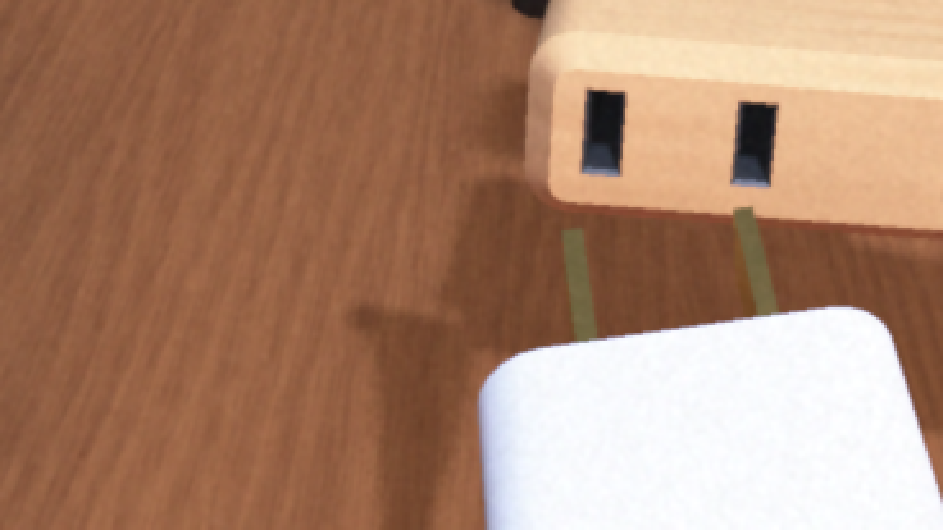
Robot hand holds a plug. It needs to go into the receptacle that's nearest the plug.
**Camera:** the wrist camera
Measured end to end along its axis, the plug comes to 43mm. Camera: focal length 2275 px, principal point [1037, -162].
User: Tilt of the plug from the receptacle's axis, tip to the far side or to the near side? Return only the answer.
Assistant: Near side

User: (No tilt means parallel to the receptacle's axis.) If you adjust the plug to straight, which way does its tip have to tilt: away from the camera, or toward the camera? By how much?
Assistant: Away from the camera, 4 degrees
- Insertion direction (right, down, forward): [-0.07, -0.37, 0.93]
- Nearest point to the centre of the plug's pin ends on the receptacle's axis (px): [657, 276]
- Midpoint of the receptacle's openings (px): [679, 139]

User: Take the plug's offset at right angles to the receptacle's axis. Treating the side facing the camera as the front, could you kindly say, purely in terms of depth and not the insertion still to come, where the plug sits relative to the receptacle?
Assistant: In front of it

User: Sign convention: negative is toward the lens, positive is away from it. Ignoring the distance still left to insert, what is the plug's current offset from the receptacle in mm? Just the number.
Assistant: -2

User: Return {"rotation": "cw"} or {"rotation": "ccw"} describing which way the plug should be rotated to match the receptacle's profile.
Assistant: {"rotation": "cw"}

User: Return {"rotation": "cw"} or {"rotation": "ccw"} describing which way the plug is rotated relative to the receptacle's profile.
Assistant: {"rotation": "ccw"}

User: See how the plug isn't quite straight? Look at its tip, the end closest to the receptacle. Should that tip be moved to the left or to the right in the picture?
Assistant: Right

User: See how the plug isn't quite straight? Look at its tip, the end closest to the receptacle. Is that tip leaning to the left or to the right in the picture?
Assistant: Left
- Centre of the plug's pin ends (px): [659, 248]
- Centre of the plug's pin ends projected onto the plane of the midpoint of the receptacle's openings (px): [680, 114]
